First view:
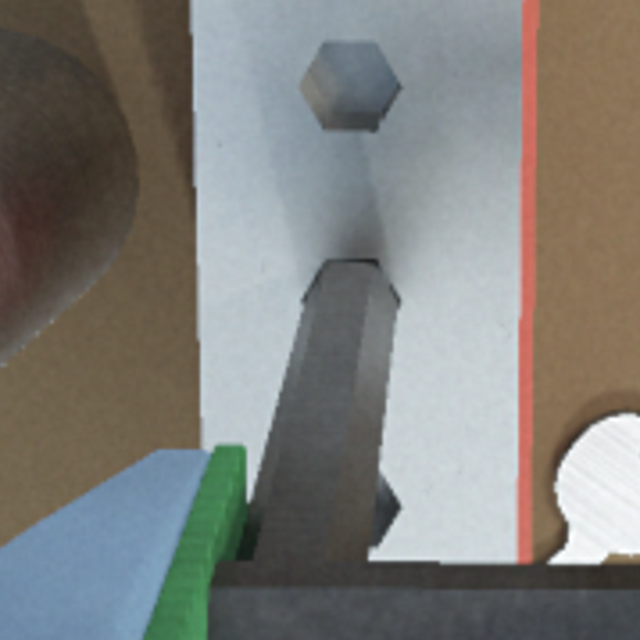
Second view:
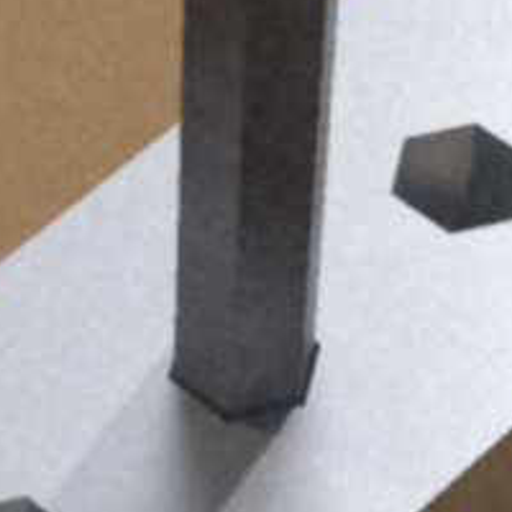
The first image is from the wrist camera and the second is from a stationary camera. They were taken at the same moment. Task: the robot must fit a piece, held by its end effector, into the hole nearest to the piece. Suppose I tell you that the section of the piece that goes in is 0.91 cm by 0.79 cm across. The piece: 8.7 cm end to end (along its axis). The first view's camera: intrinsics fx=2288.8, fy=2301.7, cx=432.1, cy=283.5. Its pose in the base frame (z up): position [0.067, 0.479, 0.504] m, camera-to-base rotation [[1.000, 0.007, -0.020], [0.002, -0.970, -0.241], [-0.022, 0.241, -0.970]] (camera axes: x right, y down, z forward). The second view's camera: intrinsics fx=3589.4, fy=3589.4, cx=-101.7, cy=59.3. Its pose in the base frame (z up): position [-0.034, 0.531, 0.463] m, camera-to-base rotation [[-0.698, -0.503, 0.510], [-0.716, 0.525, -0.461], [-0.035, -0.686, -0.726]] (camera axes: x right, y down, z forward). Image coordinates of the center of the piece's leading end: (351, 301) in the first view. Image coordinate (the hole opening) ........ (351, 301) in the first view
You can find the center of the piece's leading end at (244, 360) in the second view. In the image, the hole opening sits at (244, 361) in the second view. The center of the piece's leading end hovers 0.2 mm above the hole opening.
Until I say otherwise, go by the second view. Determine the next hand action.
It's lined up and straight, so push it straight in.
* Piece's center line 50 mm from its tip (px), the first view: (319, 467)
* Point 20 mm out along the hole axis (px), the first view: (338, 357)
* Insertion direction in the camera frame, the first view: [0.02, -0.24, 0.97]
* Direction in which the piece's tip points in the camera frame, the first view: [0.01, -0.24, 0.97]
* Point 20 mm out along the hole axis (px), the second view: (256, 144)
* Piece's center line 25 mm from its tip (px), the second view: (257, 81)
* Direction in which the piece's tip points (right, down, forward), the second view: [0.04, 0.69, 0.72]
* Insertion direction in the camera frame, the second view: [0.04, 0.69, 0.73]
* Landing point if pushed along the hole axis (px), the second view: (243, 361)
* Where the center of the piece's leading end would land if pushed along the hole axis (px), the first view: (351, 301)
